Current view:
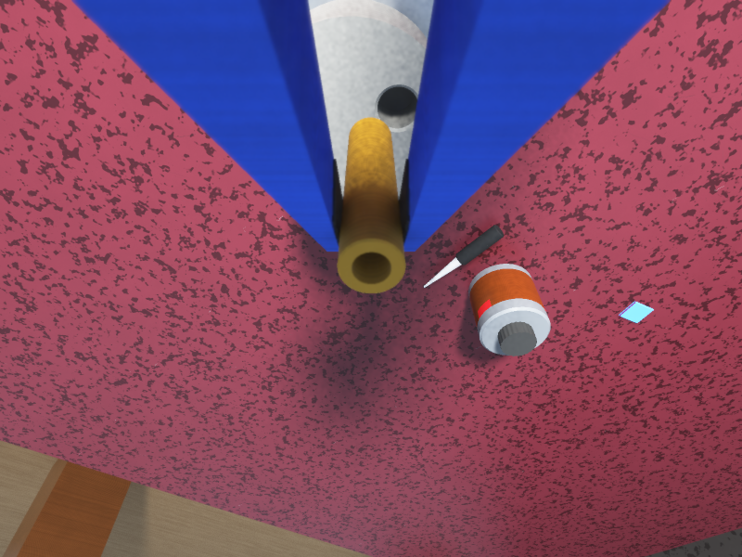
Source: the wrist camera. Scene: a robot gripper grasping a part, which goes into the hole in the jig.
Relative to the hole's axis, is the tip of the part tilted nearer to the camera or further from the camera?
further

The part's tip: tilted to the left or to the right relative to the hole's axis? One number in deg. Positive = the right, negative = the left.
0

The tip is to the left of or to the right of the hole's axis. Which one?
left
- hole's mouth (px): x=398, y=109
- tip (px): x=370, y=139
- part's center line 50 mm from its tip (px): x=370, y=202
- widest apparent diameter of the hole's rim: 42 px
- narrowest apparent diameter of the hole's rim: 41 px
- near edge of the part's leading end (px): x=368, y=117
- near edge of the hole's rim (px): x=397, y=87
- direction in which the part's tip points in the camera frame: [-0.01, -0.62, 0.79]
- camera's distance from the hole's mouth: 21.1 cm
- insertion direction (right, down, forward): [0.00, -0.65, 0.76]
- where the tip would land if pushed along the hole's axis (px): x=370, y=109
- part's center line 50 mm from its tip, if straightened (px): x=370, y=207
